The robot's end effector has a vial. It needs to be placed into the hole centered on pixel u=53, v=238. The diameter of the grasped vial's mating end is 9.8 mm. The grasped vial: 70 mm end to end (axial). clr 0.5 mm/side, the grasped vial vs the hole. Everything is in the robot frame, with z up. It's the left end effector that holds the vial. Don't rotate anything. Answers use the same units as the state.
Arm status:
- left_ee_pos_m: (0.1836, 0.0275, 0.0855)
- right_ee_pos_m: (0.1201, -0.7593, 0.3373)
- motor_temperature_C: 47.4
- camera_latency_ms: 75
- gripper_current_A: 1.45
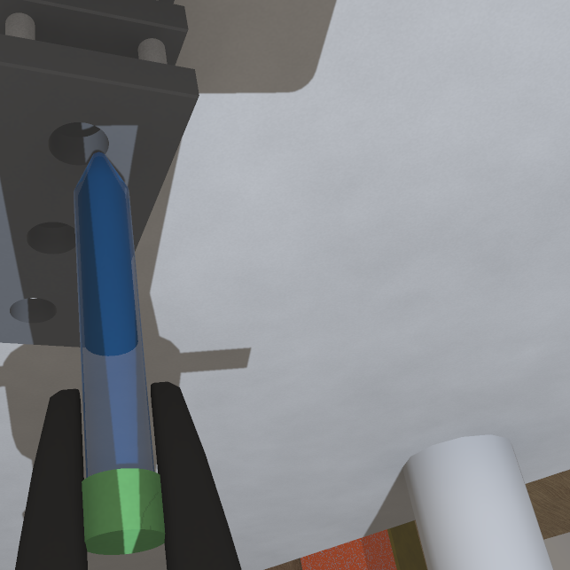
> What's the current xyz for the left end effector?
(0.1836, 0.0275, 0.0855)
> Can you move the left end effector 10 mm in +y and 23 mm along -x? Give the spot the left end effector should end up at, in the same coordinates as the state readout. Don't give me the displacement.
(0.1606, 0.0375, 0.0855)
